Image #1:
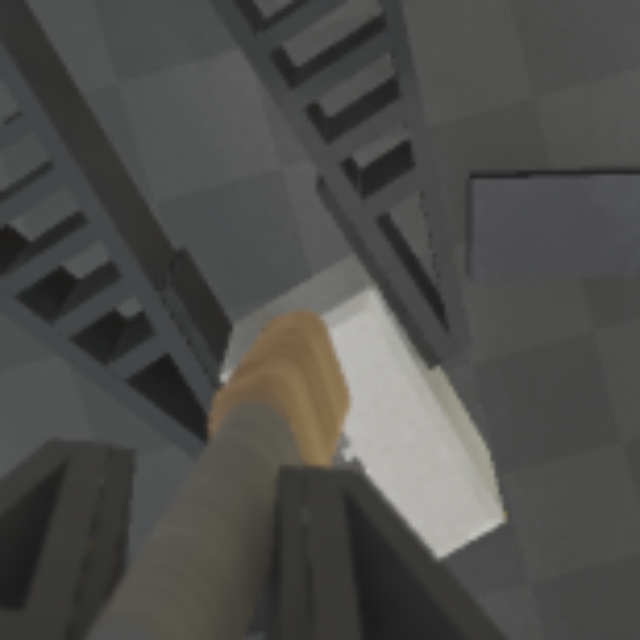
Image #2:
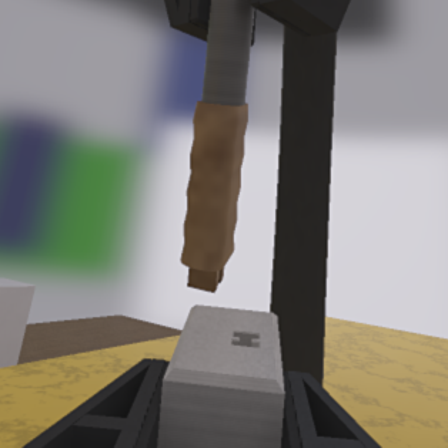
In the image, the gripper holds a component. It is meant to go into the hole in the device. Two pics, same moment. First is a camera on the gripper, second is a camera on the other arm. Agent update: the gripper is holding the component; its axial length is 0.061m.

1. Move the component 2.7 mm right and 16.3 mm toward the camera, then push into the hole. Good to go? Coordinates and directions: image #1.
Not yet. That move goes the wrong way. Swing the component's back end 6° right and 6° away from the camera, pivoting on its leading end. Roll it 11° counterclockwise, as seen from its back end. Shift the component 2.7 mm right and 16.3 mm away from the camera. Then push it straight in.
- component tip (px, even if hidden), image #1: [311, 356]
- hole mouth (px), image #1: [334, 463]
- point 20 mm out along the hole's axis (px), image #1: [331, 571]
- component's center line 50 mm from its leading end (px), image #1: [189, 600]
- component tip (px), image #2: [205, 283]
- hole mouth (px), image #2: [245, 338]
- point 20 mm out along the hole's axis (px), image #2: [254, 231]
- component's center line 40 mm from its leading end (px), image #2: [231, 19]
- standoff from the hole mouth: 15.1 mm
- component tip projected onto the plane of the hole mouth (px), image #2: [197, 383]
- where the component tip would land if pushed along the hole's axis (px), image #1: [315, 301]
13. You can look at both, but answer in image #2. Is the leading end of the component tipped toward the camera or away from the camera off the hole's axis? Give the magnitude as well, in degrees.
away, 9°
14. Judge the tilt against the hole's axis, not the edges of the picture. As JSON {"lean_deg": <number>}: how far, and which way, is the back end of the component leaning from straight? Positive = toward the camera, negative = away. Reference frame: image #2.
{"lean_deg": 9}
